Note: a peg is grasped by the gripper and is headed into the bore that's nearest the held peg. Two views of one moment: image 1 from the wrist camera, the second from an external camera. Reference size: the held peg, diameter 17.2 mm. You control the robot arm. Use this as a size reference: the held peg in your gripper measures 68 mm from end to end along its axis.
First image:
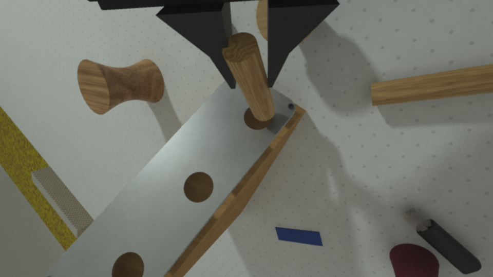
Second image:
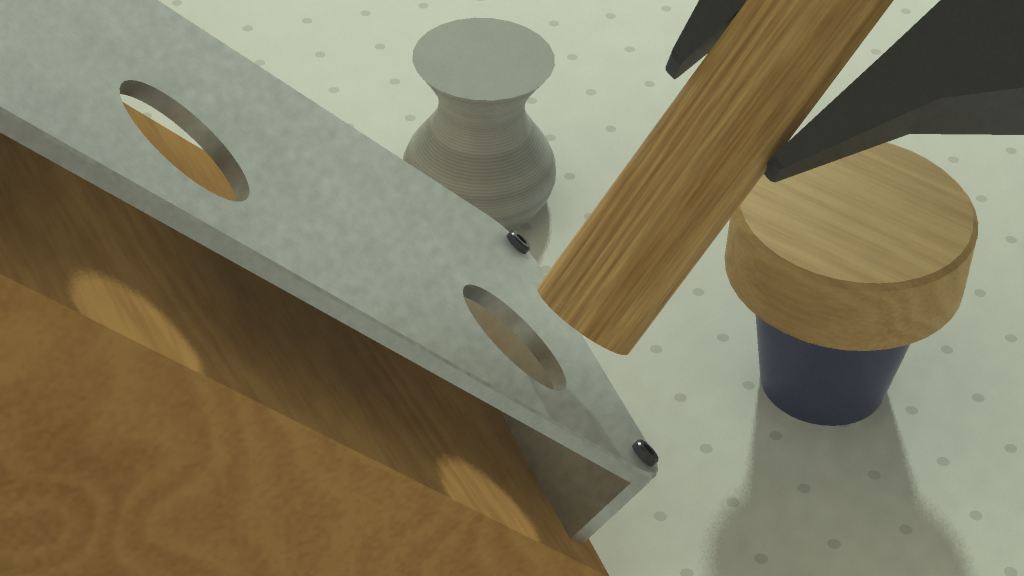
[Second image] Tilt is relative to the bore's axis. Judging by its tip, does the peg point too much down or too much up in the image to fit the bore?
down
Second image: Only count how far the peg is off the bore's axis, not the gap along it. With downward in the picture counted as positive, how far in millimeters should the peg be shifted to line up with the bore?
-5.3 mm
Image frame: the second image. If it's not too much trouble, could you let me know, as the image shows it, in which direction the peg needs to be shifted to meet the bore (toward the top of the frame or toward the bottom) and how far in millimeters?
Toward the top of the frame, 5.3 mm
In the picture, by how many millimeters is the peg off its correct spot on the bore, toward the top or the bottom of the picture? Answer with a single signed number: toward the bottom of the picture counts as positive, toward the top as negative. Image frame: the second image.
+5.3 mm
